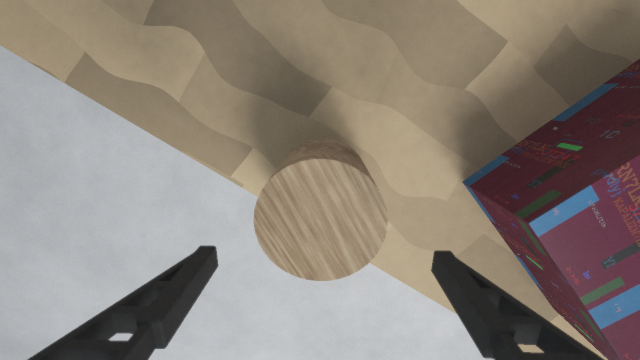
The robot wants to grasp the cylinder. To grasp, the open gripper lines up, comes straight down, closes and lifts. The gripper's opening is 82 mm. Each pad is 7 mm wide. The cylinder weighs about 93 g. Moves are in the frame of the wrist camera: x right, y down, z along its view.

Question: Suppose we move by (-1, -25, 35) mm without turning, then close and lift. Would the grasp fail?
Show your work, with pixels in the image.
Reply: Open fingertips: (241, 188) and (402, 190)
Their height above the table: 34 mm
Way in: clear.
The fingers overlap it by 24 mm from their tips.
Width at the pads: 57 mm
Once gripped, the pads press on it about 5° from head-on.
Weight: about 93 g
Center of mass: (321, 199), 8 mm horizontally from the middle of where it's gripped
The pads can hold that.
Answer: No
